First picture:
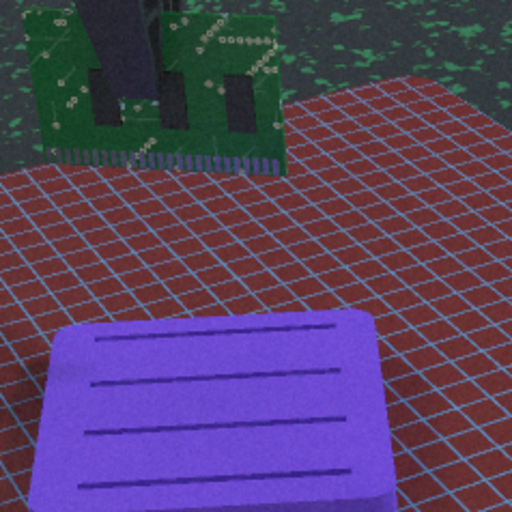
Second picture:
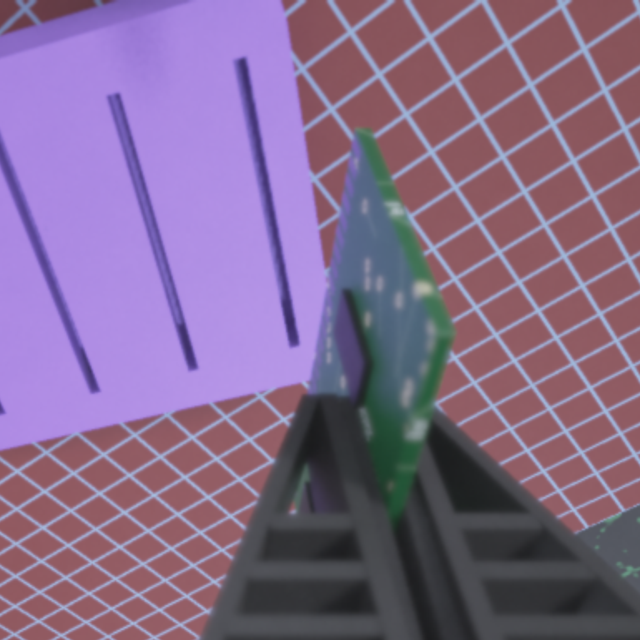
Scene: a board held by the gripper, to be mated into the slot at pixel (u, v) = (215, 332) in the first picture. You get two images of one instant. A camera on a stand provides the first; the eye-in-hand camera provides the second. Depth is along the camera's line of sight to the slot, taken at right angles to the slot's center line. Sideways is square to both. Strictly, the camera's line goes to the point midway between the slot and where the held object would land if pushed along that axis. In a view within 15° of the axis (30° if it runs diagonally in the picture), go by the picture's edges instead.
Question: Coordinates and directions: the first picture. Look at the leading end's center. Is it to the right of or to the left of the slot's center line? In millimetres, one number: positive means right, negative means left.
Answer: -7.6
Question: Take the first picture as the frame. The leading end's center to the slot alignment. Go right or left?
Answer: right
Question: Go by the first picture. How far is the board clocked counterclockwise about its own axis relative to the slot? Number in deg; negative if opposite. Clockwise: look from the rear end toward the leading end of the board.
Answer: -15.7
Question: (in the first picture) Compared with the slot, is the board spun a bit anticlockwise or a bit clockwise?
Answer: clockwise
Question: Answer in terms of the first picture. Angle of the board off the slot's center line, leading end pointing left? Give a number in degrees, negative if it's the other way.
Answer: -1.4
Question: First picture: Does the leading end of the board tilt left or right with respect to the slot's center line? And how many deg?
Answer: 1.4 degrees right
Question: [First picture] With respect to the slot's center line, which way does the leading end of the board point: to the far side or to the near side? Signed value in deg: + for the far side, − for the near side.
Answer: 1.3
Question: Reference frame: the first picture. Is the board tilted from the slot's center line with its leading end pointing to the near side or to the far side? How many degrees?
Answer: 1.3 degrees to the far side
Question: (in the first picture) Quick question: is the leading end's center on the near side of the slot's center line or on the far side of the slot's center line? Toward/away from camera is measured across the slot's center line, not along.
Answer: far side
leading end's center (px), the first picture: [165, 168]
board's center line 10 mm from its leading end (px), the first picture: [159, 124]
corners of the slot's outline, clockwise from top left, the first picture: [96, 336], [334, 323], [335, 328], [95, 341]
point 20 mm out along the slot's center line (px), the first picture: [209, 250]
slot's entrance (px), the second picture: [270, 219]
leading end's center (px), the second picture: [324, 333]
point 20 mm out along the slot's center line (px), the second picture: [291, 297]
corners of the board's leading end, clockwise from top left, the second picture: [353, 132], [369, 132], [302, 481], [291, 481]
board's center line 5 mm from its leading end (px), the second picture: [331, 359]
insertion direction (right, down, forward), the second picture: [-0.03, -0.70, 0.71]
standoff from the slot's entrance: 38.2 mm
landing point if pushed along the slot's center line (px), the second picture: [276, 171]
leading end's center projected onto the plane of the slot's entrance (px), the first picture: [179, 329]
